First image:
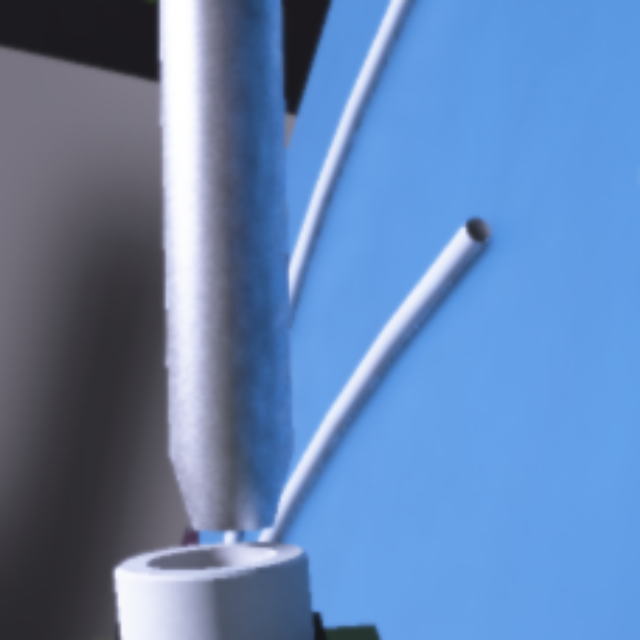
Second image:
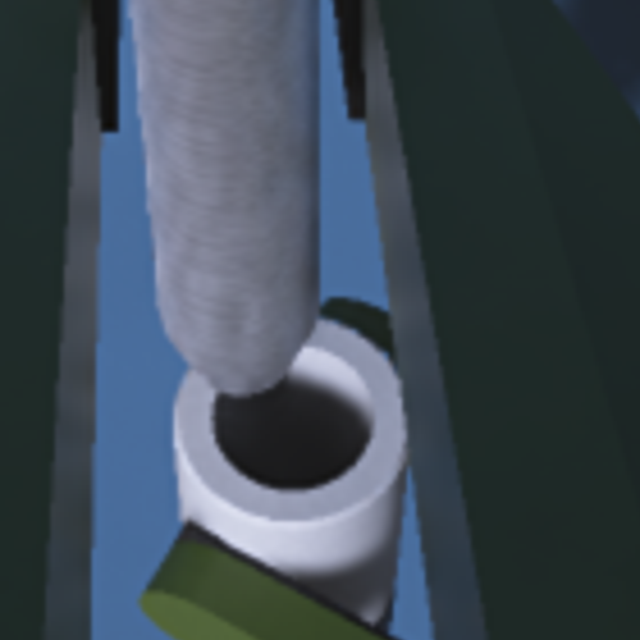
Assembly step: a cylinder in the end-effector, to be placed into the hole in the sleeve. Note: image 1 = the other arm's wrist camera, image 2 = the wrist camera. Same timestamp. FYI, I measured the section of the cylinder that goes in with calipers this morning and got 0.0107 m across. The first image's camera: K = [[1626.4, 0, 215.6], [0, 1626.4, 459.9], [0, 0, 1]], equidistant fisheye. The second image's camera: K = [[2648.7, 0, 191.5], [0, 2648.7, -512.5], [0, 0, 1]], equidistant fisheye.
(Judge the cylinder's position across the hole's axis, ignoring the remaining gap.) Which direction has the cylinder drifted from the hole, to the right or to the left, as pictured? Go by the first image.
It has drifted to the right.
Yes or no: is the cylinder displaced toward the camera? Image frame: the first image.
No
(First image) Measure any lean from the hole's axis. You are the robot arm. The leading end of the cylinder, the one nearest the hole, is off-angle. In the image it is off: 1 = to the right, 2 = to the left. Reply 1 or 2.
2
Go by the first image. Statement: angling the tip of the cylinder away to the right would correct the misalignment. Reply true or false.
true
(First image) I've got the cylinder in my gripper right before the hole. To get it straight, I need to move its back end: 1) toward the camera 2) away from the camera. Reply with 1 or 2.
1
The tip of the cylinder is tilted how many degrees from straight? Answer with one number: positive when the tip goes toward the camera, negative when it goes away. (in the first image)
+3°
